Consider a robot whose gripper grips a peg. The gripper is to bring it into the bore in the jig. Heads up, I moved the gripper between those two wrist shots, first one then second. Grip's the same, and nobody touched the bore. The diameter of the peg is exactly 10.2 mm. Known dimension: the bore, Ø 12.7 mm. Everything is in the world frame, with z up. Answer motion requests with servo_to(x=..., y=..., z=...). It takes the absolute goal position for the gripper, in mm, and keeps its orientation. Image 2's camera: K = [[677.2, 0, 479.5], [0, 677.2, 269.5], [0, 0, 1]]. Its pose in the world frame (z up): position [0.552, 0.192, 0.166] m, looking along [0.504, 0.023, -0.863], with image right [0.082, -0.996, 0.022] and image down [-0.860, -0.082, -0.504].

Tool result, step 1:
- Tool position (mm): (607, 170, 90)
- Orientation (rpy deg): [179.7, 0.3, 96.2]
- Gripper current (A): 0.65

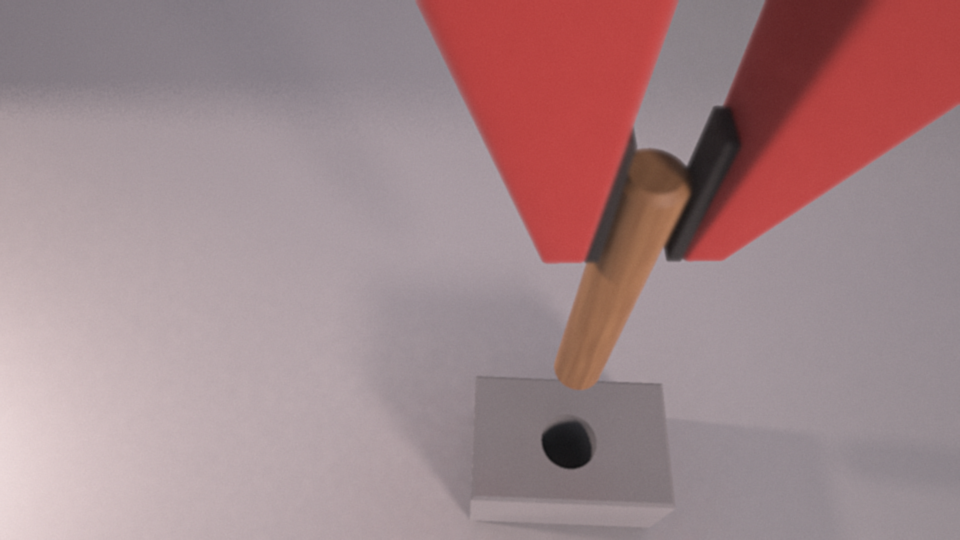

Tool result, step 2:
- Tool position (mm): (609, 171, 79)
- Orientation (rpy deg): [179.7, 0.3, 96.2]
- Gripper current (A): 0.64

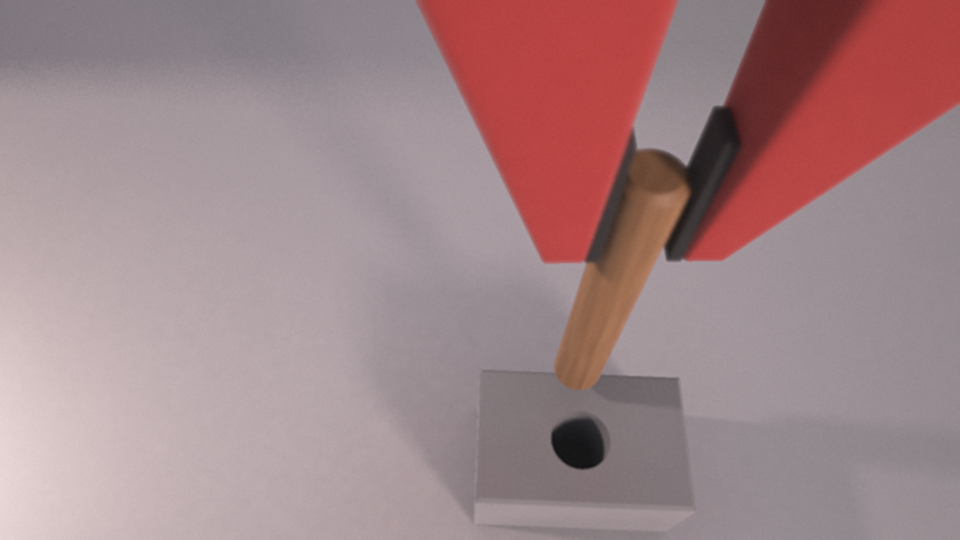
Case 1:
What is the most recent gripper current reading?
0.64 A
